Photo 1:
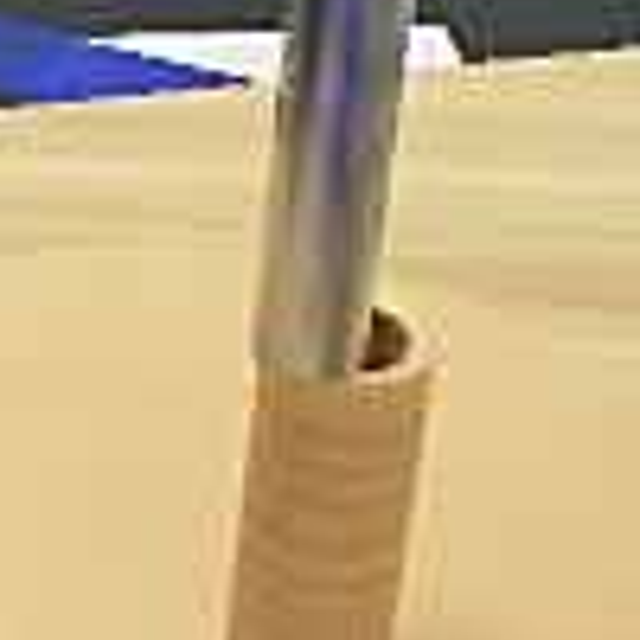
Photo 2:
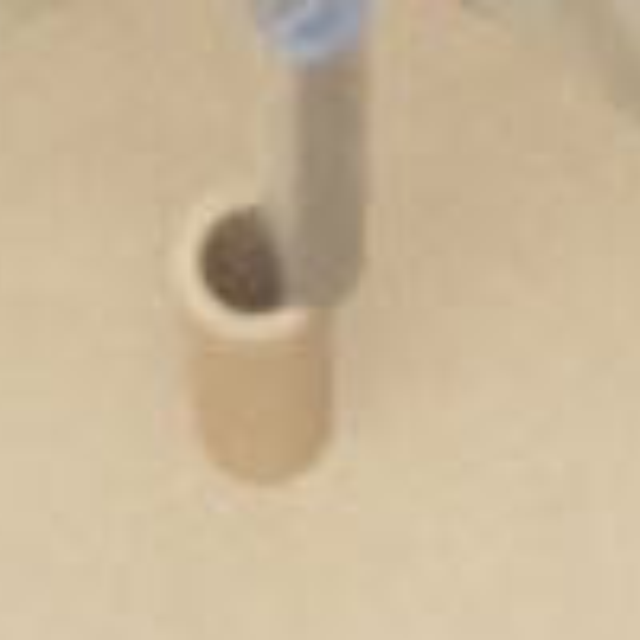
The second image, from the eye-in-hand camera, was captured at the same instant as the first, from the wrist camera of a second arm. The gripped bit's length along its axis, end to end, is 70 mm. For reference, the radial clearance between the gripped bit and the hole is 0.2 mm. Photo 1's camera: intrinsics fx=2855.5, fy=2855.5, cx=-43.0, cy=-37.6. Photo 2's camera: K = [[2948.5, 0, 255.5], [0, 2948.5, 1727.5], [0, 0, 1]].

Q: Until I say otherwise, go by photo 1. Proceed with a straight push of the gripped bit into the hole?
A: No. Shift the gripped bit 2.2 mm right and 3.2 mm farther from the camera. Then slide it straight in.
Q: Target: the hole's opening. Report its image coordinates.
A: (350, 331)
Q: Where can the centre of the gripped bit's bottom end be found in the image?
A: (306, 356)
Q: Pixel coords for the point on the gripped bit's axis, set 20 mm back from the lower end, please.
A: (344, 51)
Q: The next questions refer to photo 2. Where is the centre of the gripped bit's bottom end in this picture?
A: (313, 264)
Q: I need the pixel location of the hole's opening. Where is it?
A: (252, 258)
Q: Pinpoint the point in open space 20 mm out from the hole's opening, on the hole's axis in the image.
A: (240, 96)
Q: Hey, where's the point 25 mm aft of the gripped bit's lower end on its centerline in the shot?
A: (311, 54)
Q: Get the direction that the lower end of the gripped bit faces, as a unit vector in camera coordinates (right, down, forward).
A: [0.02, -0.03, 1.00]
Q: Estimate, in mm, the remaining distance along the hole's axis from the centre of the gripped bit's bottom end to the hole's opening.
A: 0.2 mm
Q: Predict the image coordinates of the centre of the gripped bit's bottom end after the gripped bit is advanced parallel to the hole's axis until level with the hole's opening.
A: (313, 265)
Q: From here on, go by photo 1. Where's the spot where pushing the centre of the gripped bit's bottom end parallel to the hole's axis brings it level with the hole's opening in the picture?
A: (306, 359)
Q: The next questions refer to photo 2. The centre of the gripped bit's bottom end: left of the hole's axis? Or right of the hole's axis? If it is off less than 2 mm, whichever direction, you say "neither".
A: Right
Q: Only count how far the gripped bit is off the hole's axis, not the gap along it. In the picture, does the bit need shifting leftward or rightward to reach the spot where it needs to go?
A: It needs shifting leftward.
